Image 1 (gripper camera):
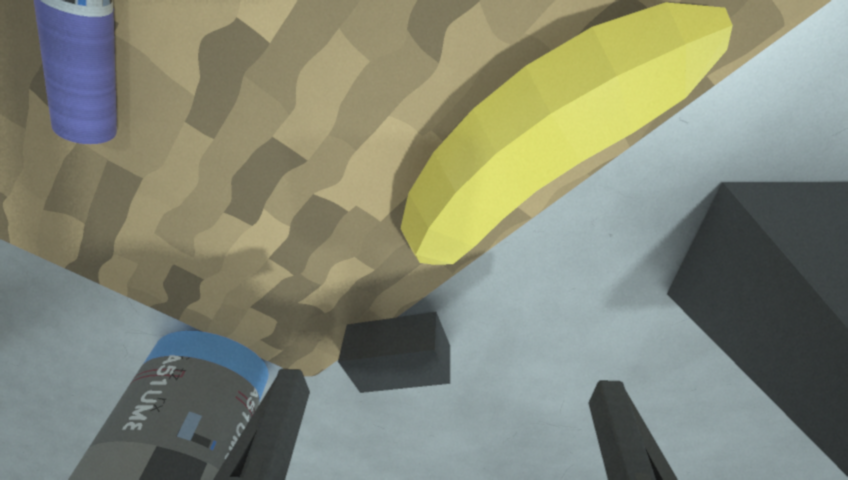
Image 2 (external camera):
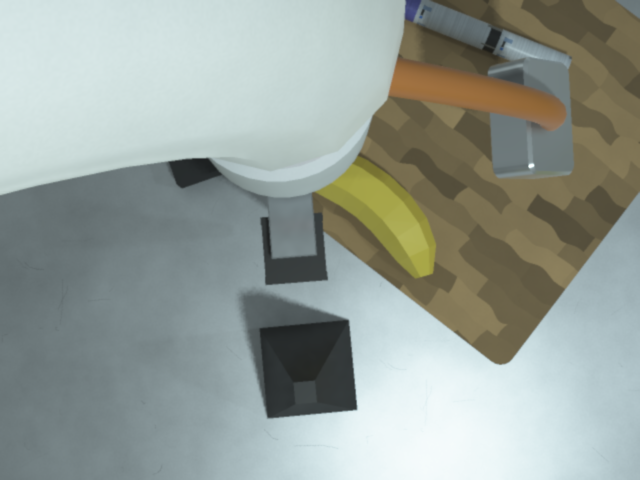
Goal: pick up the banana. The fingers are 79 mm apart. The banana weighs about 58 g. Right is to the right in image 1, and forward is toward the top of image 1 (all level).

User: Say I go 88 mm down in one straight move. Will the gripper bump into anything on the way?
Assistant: Yes
